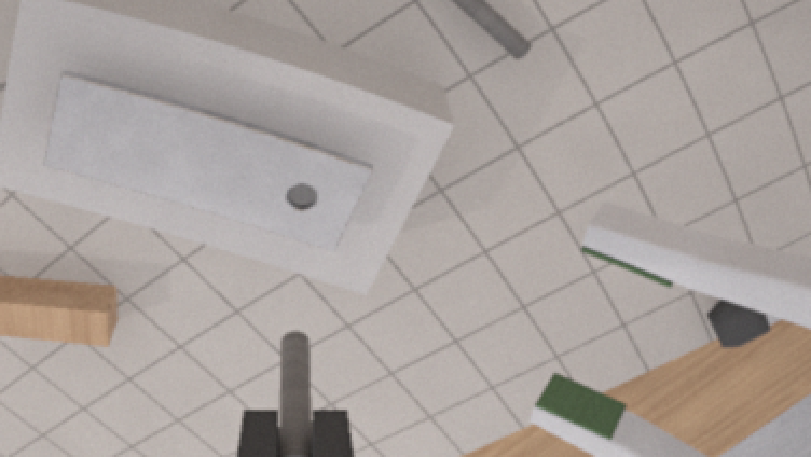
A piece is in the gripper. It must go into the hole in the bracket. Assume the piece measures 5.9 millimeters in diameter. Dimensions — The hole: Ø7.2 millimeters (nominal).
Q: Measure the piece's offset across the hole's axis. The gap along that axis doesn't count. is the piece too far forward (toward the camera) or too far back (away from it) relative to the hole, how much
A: too far back, 7.5 mm

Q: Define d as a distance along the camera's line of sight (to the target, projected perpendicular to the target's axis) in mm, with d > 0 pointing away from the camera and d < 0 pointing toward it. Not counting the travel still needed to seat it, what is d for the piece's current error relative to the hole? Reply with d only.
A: 7.5

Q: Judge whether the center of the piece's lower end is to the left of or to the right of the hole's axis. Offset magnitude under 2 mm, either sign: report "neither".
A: neither

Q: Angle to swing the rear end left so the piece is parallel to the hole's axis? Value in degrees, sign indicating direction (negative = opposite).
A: 3

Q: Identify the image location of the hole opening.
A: (302, 197)

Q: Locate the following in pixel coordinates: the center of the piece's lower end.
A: (295, 342)

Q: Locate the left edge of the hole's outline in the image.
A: (287, 196)

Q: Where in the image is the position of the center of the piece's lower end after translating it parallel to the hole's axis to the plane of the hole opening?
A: (305, 224)

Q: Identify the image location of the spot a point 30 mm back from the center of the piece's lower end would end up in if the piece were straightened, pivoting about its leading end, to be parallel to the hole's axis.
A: (286, 452)
